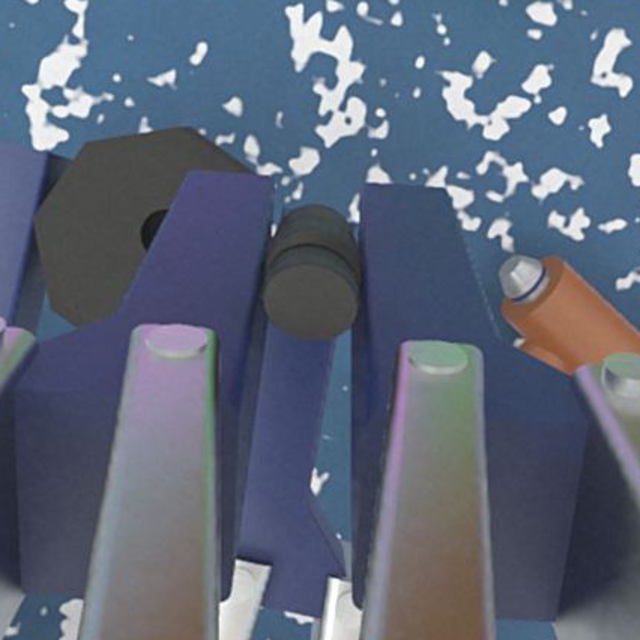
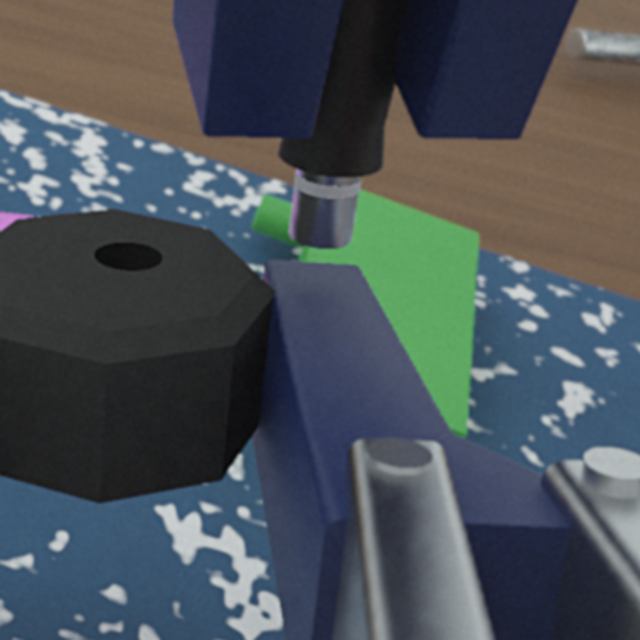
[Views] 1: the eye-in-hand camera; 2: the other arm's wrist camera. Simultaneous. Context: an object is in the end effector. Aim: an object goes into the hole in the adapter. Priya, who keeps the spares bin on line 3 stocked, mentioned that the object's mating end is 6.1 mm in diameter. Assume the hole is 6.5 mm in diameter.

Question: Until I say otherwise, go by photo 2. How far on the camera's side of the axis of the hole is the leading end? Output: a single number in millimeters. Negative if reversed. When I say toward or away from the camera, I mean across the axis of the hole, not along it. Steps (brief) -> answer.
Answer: Leading end at x=320, y=237, hole at x=128, y=256
Gap along the axis ≈ 1.4 mm
Pushed straight in, it lands at x=318, y=250
Its miss has a component of 22.9 px away from the camera
Scale that way ≈ 4.3 px/mm
Offset = 22.9 / 4.3 = 5.3 mm
Final answer: -5.3
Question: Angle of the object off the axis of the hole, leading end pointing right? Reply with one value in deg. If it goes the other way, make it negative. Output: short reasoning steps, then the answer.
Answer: Leading end at x=320, y=237
20 mm back along its center line: x=347, y=31
If it were straight, that would be at x=345, y=31
The difference has a component of 1.3 px right
At about 11.22 px/mm, that's 1.3 / 11.22 = 0.1 mm
Its tail end leans asin(0.1 / 20) = 0° that way
Final answer: 0
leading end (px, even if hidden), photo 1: x=314, y=239
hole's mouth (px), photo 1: x=166, y=234
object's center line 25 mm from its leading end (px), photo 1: x=313, y=260
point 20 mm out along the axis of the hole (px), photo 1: x=143, y=250
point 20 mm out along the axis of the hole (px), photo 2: x=140, y=46
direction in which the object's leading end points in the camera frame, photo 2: [-0.07, 0.88, 0.47]
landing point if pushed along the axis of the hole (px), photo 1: x=314, y=238
